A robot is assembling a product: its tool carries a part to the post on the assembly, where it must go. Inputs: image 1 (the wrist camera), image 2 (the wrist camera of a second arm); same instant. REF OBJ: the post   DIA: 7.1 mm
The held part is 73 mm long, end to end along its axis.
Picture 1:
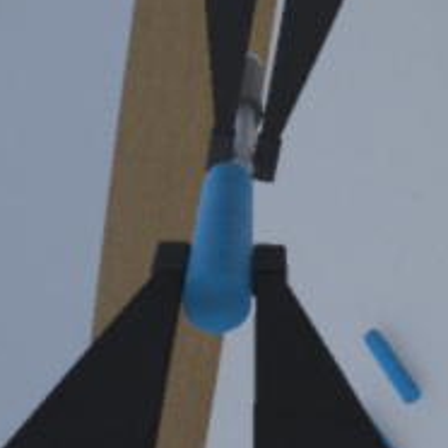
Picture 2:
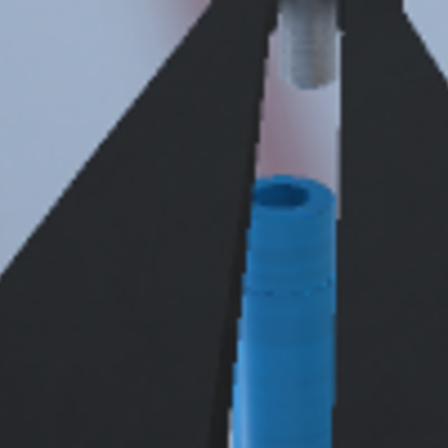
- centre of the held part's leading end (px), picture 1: (228, 184)
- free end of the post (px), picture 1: (242, 168)
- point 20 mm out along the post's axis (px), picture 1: (241, 190)
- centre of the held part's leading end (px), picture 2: (281, 196)
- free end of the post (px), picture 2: (309, 80)
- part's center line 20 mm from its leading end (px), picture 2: (283, 329)
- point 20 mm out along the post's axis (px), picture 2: (310, 223)
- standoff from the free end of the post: 16.1 mm
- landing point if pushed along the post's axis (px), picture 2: (279, 80)
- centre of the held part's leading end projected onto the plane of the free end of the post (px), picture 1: (230, 166)
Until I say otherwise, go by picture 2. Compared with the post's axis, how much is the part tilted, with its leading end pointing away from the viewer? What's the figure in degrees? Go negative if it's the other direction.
0
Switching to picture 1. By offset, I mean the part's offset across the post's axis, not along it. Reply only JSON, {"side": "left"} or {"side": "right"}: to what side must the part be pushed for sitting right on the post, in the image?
{"side": "right"}
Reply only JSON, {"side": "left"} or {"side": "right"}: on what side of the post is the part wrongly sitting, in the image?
{"side": "left"}
